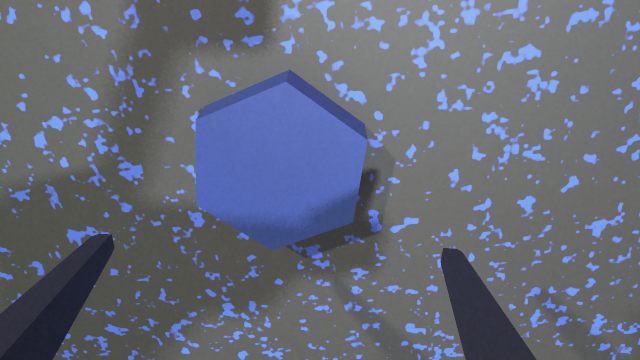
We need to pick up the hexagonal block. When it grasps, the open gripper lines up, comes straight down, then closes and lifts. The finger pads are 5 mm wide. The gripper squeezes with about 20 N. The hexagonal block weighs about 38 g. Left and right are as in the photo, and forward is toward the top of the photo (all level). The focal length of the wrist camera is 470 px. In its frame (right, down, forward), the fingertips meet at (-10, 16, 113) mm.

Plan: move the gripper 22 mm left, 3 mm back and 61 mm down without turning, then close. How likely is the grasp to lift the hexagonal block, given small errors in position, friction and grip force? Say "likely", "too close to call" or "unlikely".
unlikely

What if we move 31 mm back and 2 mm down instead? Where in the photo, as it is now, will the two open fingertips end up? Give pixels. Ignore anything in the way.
(139, 329) and (426, 341)

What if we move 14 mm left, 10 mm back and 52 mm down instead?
(141, 175) and (367, 185)

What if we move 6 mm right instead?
(137, 241) and (466, 254)

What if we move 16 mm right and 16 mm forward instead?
(169, 182) and (523, 196)
